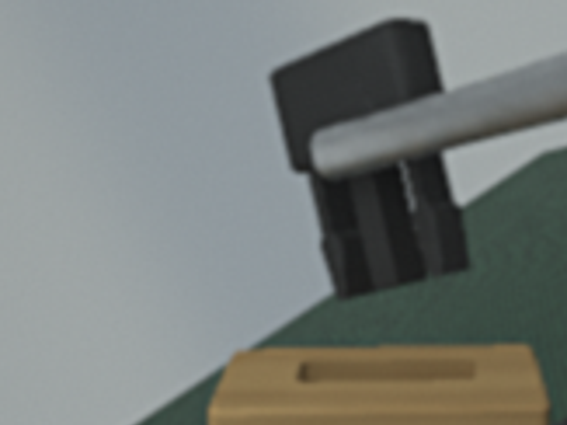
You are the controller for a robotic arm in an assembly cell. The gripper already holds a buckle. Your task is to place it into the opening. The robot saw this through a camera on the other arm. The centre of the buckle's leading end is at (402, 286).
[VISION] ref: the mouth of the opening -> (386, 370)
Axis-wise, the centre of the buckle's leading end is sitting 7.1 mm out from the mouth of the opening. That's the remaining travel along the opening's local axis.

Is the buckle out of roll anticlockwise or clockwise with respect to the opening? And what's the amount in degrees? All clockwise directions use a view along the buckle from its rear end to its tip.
37 degrees clockwise
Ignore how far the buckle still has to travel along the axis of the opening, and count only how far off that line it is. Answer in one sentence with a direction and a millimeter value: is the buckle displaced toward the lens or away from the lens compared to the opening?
It is displaced 18.5 mm away from the lens.
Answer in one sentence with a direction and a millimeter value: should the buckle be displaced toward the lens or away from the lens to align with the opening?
It should be displaced 18.5 mm toward the lens.
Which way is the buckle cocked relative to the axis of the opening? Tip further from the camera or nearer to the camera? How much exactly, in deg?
17 degrees nearer
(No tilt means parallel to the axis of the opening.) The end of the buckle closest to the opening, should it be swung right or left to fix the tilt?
It should be swung left.
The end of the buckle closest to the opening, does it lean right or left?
It leans right.
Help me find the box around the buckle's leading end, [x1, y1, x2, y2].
[336, 269, 472, 302]
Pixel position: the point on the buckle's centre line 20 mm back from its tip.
(373, 165)
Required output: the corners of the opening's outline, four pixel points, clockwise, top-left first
(300, 361), (474, 358), (477, 379), (294, 382)
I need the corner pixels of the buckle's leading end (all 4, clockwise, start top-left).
(336, 302), (442, 276), (472, 269), (367, 295)
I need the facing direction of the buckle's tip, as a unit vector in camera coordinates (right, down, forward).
[0.23, 0.97, -0.04]
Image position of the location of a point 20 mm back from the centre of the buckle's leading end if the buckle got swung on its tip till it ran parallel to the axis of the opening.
(400, 163)
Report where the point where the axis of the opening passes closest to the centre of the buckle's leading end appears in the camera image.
(385, 324)
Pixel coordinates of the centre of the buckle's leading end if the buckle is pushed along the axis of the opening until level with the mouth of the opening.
(403, 328)
